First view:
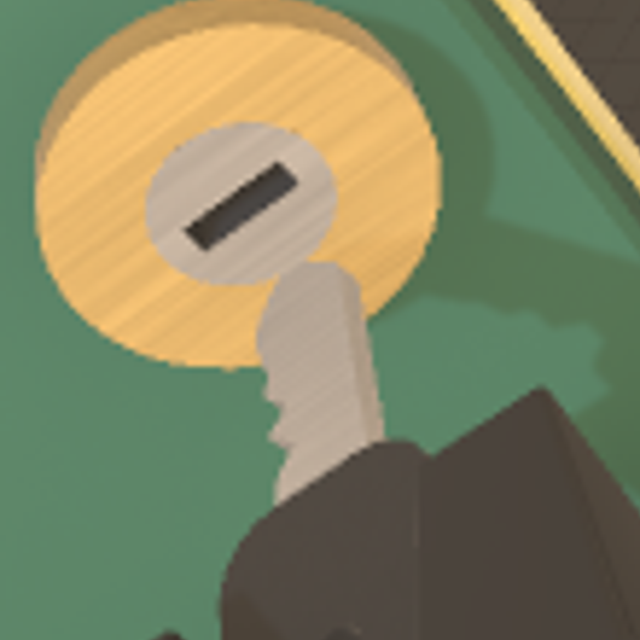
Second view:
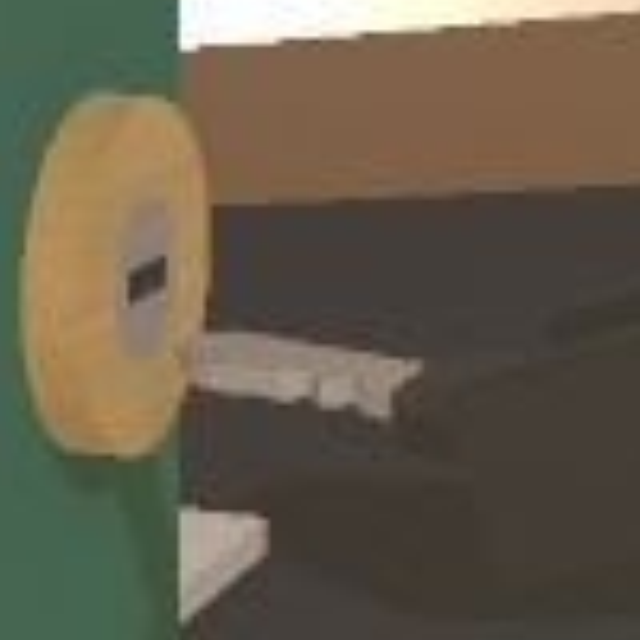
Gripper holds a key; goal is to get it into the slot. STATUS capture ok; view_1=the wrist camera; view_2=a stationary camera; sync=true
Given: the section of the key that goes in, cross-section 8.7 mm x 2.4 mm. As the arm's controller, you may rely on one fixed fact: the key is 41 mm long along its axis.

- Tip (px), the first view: (300, 278)
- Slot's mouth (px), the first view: (241, 206)
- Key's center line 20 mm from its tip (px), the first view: (326, 467)
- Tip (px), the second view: (182, 353)
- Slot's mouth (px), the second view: (145, 279)
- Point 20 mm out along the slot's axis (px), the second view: (361, 302)
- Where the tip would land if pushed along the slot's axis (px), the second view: (147, 349)
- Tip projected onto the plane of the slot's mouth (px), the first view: (293, 254)
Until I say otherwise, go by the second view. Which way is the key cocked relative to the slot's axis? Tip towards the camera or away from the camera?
Away
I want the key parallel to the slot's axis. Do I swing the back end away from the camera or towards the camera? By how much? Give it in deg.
5.5° away
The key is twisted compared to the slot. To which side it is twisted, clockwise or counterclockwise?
Counterclockwise
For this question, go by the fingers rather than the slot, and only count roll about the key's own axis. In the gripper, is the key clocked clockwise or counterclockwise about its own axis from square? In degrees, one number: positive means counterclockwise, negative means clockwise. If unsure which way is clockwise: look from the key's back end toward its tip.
6.0
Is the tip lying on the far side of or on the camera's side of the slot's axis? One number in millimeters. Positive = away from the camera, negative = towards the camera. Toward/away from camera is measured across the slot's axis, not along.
1.9
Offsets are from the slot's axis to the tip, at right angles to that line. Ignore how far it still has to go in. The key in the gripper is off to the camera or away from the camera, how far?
Away from the camera, 1.9 mm.
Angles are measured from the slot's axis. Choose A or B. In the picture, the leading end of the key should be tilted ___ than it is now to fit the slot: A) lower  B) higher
A
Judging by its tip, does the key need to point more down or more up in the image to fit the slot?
down
